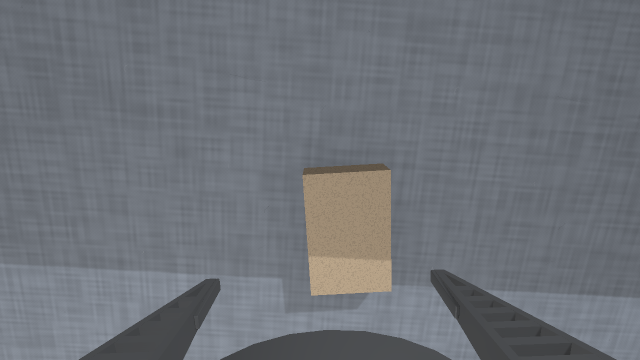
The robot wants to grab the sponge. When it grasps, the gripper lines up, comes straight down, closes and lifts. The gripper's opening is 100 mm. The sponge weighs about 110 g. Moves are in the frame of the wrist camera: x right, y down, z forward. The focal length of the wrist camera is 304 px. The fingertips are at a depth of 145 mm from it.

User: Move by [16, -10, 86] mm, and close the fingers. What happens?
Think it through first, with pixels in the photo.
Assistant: Open fingertips: [278, 231] and [409, 226]
Their height above the table: 6 mm
Way in: clear.
The fingers overlap it by 19 mm from their tips.
Width at the pads: 58 mm
Once gripped, the pads press on it head-on.
Weight: about 110 g
Center of mass: [347, 228], 3 mm horizontally from the middle of where it's gripped
The pads can hold that.
Answer: It's held firmly, and lifts cleanly.

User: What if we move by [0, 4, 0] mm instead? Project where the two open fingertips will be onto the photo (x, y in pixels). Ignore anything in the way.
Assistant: [221, 291] and [431, 283]

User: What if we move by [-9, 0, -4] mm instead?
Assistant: [197, 287] and [414, 278]

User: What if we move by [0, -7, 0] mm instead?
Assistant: [220, 269] and [430, 261]

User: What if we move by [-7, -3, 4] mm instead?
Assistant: [209, 275] and [413, 267]
